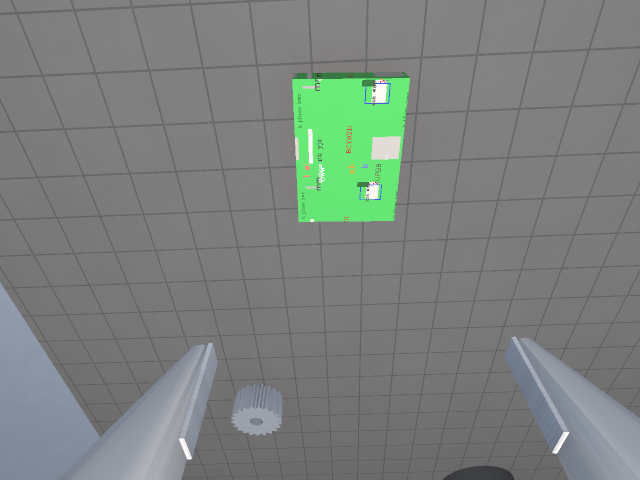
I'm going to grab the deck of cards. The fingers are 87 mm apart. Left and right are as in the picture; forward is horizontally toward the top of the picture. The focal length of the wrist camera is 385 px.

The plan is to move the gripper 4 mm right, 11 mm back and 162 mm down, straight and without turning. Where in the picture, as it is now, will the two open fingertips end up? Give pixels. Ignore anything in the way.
(277, 171) and (408, 168)

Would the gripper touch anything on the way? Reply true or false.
true

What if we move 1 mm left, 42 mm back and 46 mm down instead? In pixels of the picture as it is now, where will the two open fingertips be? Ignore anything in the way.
(249, 335) and (439, 331)

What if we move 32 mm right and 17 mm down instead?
(320, 312) and (581, 306)
